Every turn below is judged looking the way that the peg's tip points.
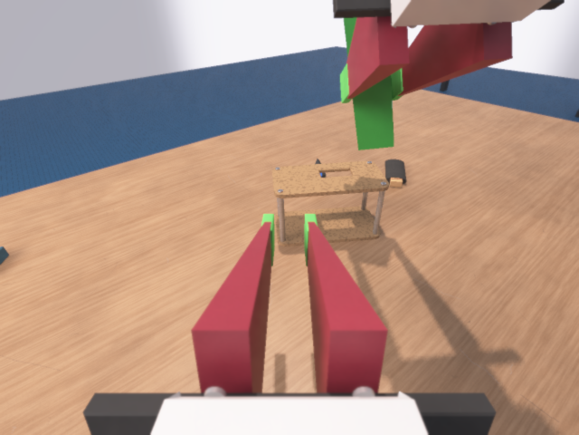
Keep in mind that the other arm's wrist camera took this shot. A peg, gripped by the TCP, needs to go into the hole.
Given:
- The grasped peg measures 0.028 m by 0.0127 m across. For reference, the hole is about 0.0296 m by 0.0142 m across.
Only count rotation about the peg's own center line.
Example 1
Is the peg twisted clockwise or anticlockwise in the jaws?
clockwise
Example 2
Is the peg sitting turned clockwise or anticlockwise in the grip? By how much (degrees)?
clockwise, 20 degrees
